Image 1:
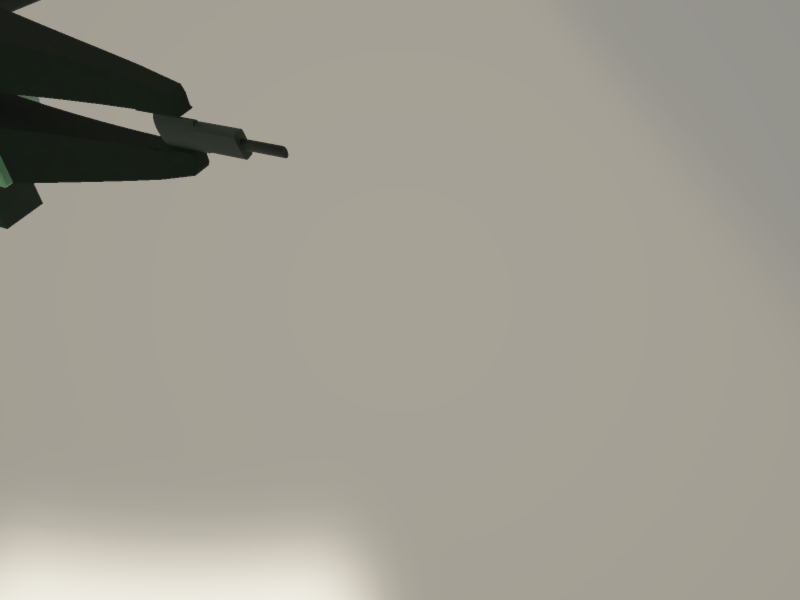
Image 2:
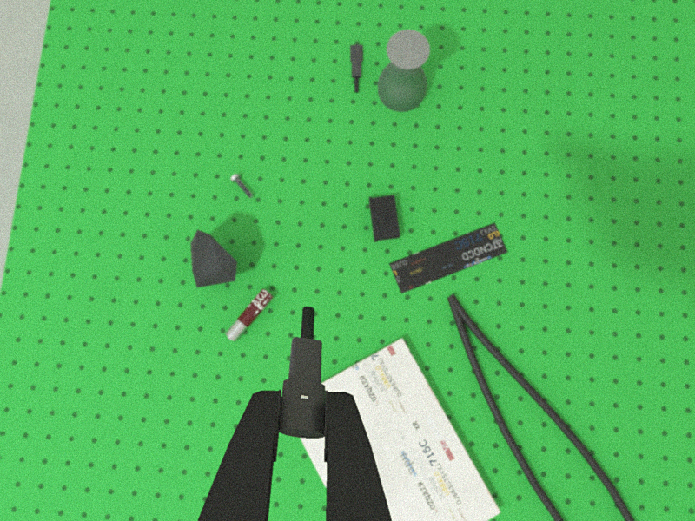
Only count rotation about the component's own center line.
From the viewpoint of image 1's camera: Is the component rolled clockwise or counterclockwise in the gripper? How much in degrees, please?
counterclockwise, 10 degrees
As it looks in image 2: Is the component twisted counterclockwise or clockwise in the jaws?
clockwise
